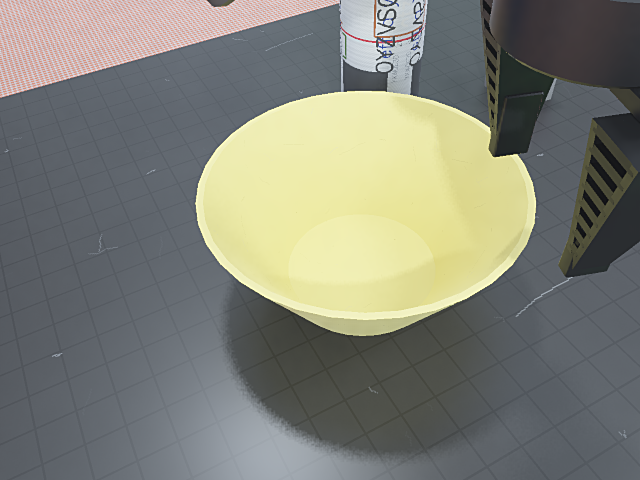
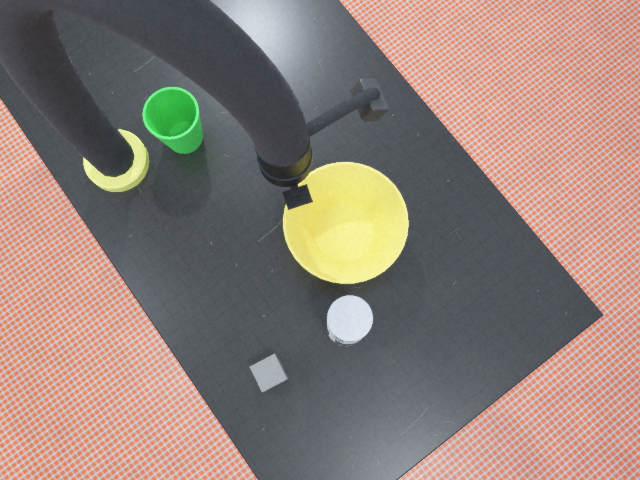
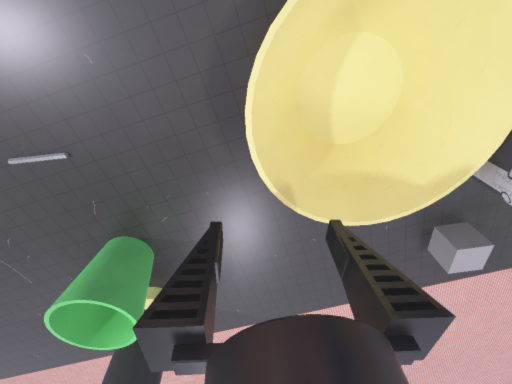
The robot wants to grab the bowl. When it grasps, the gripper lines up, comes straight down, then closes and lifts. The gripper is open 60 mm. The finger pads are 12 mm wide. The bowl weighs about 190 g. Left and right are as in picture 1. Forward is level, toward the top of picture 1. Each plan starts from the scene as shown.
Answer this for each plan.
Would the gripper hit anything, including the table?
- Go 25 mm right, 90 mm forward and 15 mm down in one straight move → No.
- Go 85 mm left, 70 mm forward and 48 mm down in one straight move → No.
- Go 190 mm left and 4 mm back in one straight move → No.
